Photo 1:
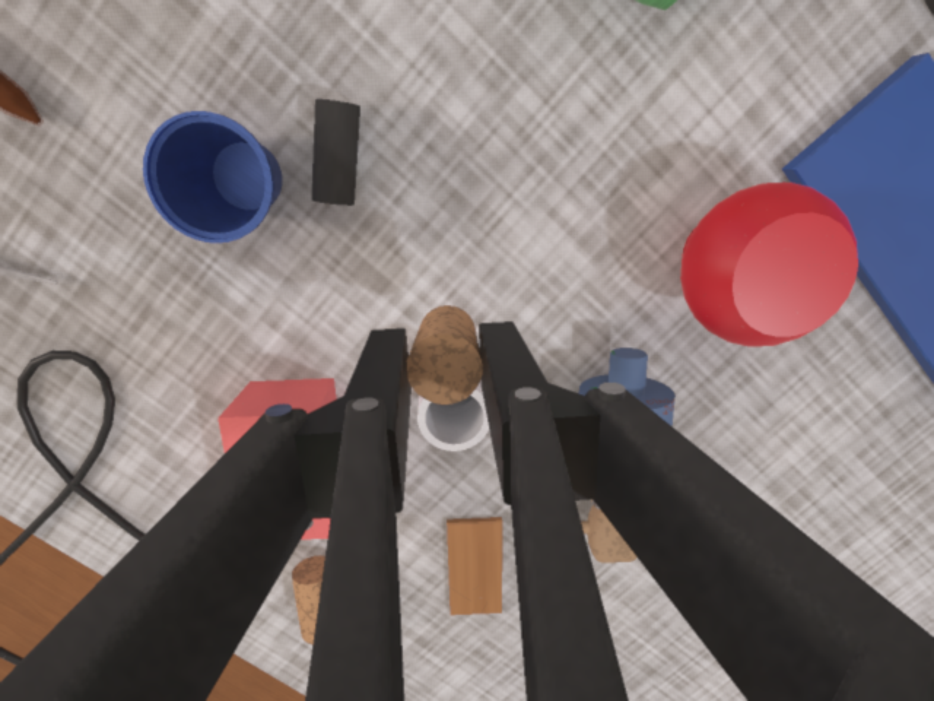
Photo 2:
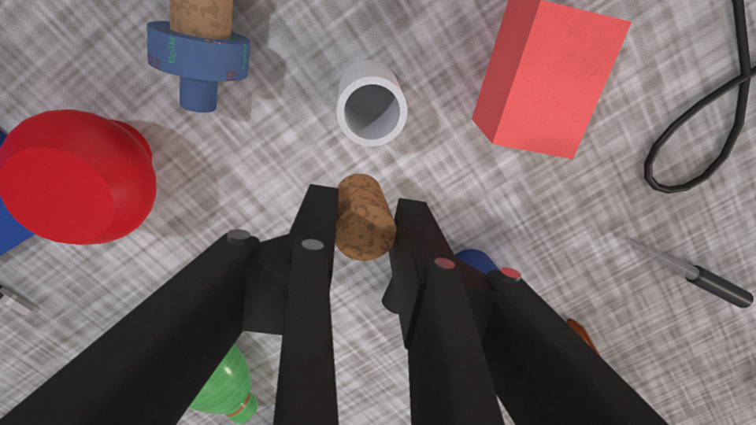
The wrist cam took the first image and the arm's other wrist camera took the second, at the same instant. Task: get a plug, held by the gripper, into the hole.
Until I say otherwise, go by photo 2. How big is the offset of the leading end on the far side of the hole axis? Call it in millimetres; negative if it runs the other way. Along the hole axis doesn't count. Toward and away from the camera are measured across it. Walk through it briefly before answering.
Photo 2: leading end at (358, 195), hole at (372, 112)
Photo 1: leading end at (447, 332), hole at (454, 418)
Let g be the gap along the axis, d the offset away from photo 2's camera, and s the offset to the right in photo 2
s ≈ -6.9 mm
In photo 2 it looks 27.2 mm out along the axis: 0.27 g + 0.96 d + 0.08 s = 27.2
In photo 1 it looks -24.9 mm out along the axis: 0.43 g - 0.87 d + 0.24 s = -24.9
Solving: g = 2.8 mm, d = 28.1 mm
Answer: +28.1
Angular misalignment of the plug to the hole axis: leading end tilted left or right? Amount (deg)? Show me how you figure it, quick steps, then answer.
Leading end at (358, 195)
20 mm back along its center line: (363, 221)
If it were straight, that would be at (360, 222)
The difference has a component of 3.1 px right
At about 3.2 px/mm, that's 3.1 / 3.2 = 1.0 mm
Its rear end leans asin(1.0 / 20) = 3° that way, so its leading end points left
Answer: left, 3 degrees
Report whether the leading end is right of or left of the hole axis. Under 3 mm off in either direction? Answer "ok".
left
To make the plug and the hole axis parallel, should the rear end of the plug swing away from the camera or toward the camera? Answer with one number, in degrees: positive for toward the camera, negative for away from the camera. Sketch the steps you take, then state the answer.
Leading end at (358, 195)
20 mm back along its center line: (363, 221)
If it were straight, that would be at (360, 222)
The difference has a component of 1.2 px toward the camera
At about 2.81 px/mm, that's 1.2 / 2.81 = 0.4 mm
Its rear end leans asin(0.4 / 20) = 1° that way, so its leading end points away from the camera
Answer: -1
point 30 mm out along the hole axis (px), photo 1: (457, 467)
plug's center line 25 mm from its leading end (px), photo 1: (444, 364)
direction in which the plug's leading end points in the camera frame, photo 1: [0.01, -0.35, 0.94]
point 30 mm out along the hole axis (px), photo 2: (376, 142)
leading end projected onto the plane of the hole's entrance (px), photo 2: (358, 192)
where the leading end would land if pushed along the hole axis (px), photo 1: (447, 329)
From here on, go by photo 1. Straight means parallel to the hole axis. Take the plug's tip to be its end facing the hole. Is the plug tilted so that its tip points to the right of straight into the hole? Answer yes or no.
yes
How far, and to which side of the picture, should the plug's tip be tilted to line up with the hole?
2° to the left
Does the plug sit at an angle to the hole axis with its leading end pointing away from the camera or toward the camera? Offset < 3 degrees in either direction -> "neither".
neither
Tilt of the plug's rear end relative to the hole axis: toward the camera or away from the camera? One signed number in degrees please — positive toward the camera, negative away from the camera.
-2
